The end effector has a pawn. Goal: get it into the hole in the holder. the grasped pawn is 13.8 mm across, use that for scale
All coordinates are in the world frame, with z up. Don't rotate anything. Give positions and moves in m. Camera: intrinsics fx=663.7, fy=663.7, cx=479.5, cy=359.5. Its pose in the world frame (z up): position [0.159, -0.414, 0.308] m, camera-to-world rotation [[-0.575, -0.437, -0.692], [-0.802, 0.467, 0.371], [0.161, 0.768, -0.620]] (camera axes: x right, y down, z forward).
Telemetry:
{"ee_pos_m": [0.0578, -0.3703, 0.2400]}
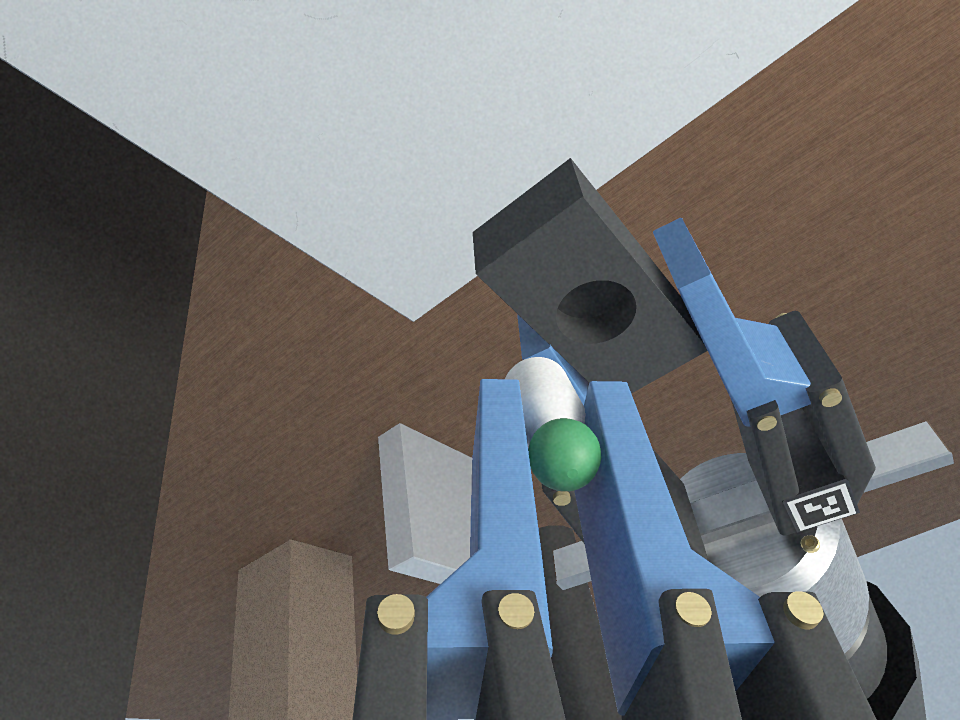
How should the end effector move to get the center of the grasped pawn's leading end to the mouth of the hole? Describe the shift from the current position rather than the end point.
[-0.0023, -0.0170, -0.0112]
